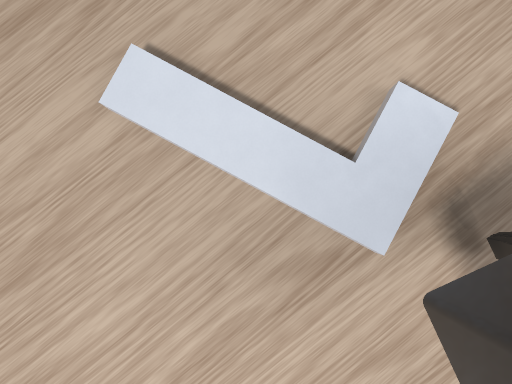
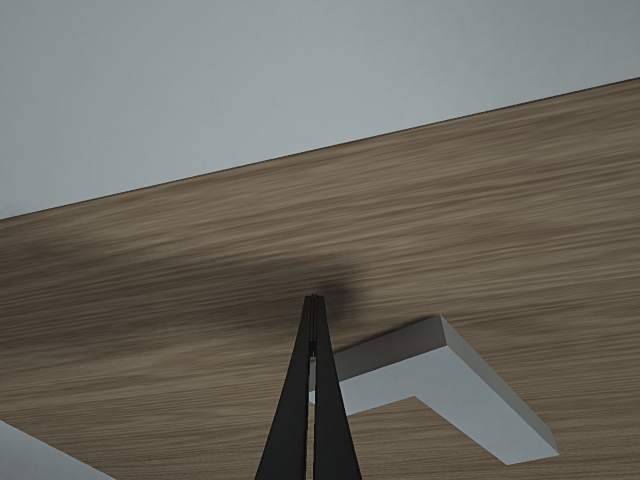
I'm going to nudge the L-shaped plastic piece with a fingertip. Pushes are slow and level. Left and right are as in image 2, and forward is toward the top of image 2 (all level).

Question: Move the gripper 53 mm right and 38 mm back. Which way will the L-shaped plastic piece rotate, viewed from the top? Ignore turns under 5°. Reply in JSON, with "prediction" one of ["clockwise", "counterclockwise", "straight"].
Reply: {"prediction": "clockwise"}

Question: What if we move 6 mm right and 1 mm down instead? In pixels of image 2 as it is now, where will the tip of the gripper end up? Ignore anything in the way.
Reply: (333, 299)

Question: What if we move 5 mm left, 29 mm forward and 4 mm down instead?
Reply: (297, 235)
